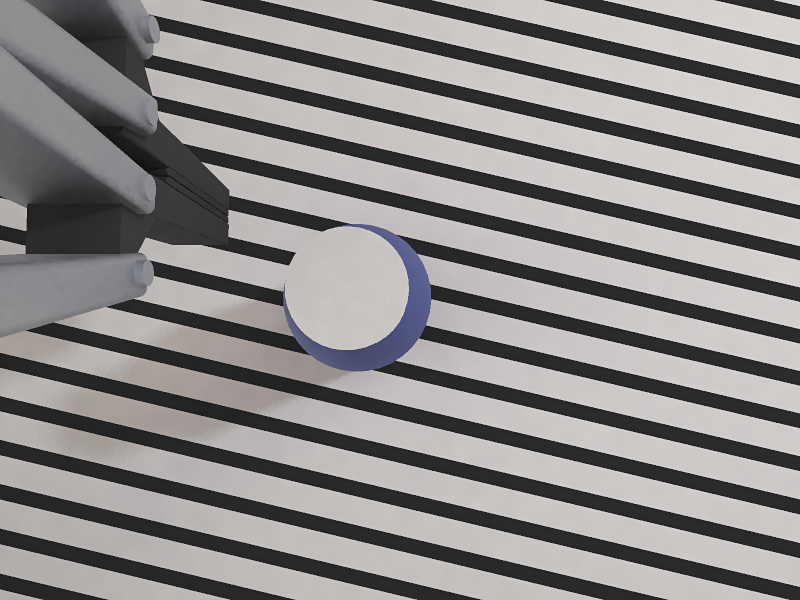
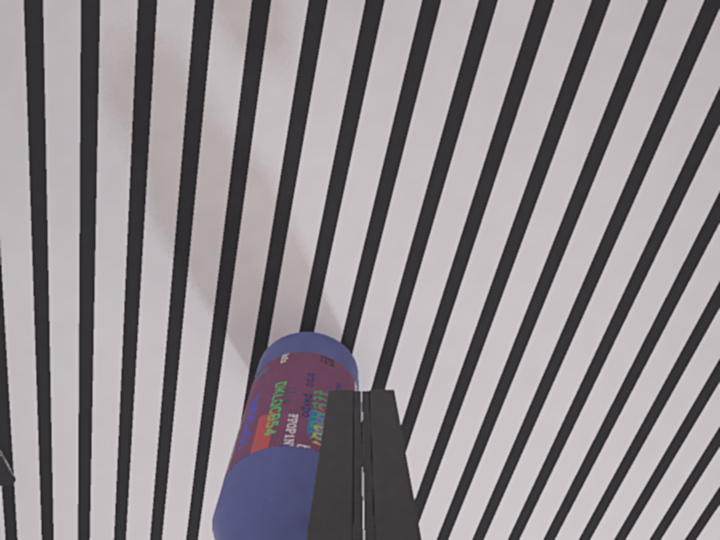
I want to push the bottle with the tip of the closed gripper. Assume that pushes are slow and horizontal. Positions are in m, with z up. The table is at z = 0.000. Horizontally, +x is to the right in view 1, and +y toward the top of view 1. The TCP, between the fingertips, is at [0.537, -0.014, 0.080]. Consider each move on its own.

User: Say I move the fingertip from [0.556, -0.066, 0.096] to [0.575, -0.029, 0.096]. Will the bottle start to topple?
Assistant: Yes

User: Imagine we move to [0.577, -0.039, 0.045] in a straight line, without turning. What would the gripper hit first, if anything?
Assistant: The bottle

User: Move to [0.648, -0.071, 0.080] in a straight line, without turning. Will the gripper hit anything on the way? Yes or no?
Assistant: Yes
